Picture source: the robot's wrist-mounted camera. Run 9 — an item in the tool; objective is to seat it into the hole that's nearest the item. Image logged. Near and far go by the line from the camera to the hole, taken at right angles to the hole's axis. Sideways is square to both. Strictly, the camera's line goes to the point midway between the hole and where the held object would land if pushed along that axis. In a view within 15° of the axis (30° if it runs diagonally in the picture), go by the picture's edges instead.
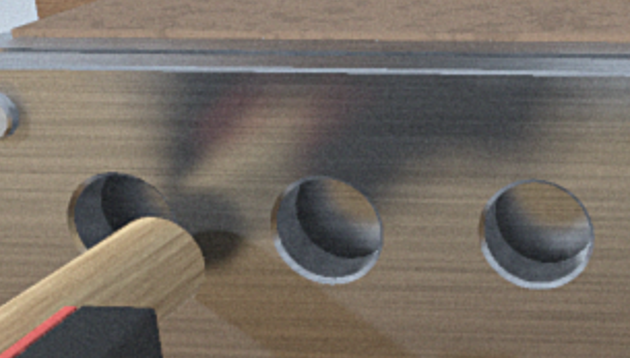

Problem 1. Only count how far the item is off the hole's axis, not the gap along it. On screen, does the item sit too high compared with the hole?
No

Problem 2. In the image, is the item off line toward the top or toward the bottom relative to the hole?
Toward the bottom

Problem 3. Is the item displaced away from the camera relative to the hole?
No

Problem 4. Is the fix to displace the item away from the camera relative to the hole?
Yes

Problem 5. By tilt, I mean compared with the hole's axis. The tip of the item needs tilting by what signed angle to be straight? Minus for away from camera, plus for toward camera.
-4.3°

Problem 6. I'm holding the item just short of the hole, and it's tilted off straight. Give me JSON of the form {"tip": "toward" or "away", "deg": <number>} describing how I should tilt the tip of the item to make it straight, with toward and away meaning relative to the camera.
{"tip": "away", "deg": 4.3}

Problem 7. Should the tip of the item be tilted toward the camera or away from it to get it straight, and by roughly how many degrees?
Away from the camera, 4.3°
